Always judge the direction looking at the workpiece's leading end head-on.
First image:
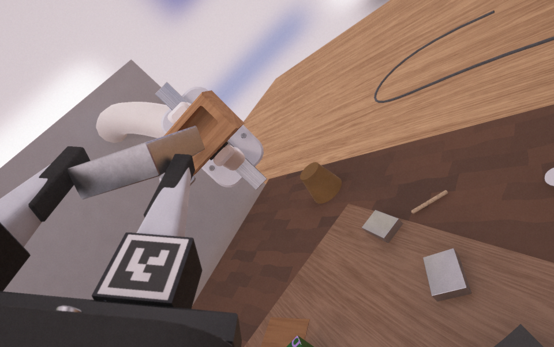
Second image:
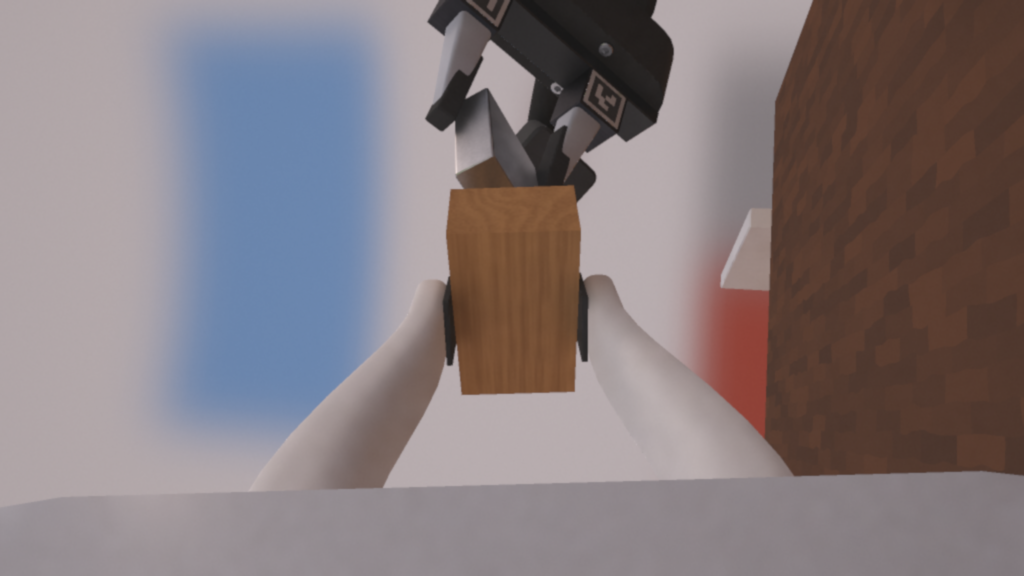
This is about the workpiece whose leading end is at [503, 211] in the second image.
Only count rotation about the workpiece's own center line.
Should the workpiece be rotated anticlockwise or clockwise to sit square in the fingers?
anticlockwise
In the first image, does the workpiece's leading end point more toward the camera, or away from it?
away
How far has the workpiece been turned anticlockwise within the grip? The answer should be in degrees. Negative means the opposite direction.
-21
